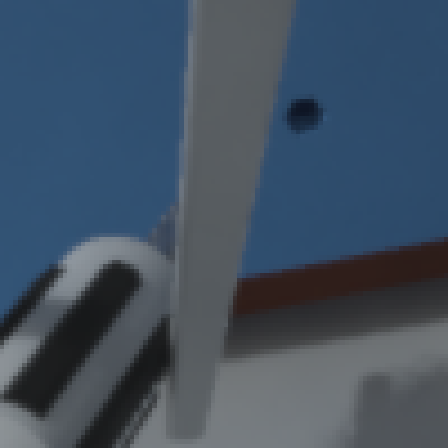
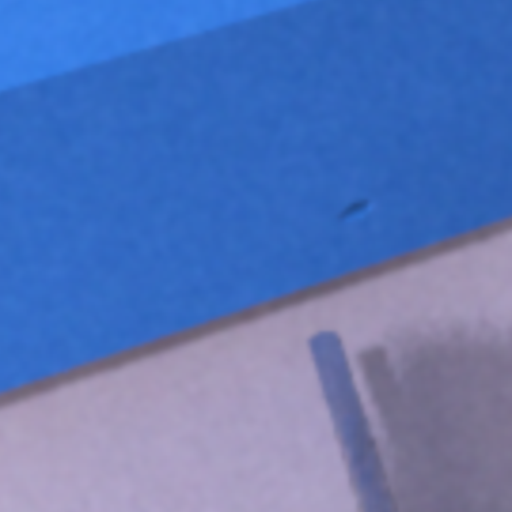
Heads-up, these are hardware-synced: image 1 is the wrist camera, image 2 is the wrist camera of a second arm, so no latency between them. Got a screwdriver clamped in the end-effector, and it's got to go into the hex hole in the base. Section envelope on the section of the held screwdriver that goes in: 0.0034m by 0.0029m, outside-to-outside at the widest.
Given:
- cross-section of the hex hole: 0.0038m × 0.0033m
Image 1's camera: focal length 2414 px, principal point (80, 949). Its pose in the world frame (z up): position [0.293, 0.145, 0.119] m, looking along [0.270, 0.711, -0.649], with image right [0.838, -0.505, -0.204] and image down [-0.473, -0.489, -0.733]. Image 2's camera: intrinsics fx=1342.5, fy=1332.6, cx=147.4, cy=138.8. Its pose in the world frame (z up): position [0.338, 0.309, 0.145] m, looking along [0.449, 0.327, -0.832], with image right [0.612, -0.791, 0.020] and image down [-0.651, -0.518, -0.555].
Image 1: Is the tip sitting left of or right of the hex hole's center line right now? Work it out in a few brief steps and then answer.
Tip at (209, 187), hex hole at (304, 116)
Gap along the axis ≈ 12.3 mm
Pushed straight in, it lands at (204, 132)
Its miss has a component of 102.2 px left
Scale that way ≈ 10.72 px/mm
Offset = 102.2 / 10.72 = 9.5 mm
So: Left
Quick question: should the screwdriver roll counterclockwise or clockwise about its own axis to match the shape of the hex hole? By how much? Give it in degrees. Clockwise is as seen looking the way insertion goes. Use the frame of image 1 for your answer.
Can't tell exactly from this view: somewhere between 13 degrees clockwise and 18 degrees counterclockwise. A closer look or another angle would help.
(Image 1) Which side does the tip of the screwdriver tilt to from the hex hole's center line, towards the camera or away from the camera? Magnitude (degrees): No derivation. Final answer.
Away, 11 degrees
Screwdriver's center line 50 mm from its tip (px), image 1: (75, 370)
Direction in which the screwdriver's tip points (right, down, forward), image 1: [0.24, -0.53, 0.82]
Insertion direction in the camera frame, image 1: [0.00, -0.66, 0.75]
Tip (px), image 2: (323, 338)
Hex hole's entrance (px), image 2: (355, 211)
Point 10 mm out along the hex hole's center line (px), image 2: (399, 291)
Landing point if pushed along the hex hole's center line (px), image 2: (272, 237)
